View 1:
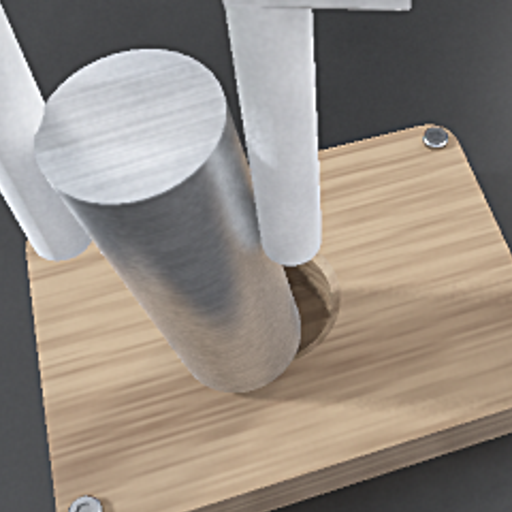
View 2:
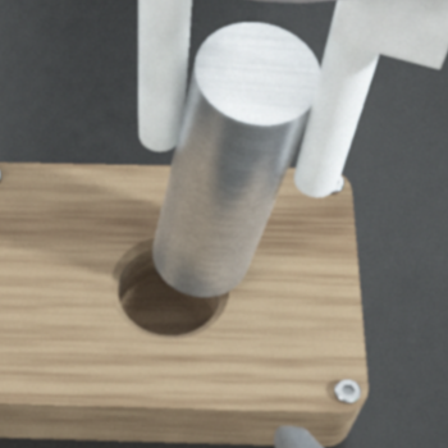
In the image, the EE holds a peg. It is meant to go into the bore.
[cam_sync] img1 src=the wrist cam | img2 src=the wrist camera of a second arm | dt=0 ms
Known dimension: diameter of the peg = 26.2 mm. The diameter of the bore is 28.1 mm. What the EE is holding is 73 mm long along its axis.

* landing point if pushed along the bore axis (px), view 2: (199, 261)
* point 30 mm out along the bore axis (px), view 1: (256, 230)
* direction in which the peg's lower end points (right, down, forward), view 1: [0.07, 0.51, 0.86]
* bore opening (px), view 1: (269, 297)
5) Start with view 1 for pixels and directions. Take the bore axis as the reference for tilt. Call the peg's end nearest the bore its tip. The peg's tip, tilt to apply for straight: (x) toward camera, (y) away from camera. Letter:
y
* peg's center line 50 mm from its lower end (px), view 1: (177, 211)
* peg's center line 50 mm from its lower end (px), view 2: (236, 141)
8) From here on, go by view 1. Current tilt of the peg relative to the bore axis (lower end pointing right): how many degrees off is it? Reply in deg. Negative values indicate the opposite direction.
5
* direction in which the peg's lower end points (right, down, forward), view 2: [-0.06, 0.40, 0.91]
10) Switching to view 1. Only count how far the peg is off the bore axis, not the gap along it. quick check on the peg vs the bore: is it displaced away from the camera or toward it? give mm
toward the camera, 8.3 mm
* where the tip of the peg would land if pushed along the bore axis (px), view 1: (242, 340)
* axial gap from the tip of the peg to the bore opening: 3.7 mm
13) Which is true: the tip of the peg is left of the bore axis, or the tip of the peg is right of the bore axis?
left
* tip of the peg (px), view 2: (201, 254)
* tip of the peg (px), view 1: (240, 333)
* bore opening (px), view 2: (169, 286)
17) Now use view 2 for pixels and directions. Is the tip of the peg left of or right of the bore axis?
right
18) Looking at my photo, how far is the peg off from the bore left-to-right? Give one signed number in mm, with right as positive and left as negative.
+7.3 mm
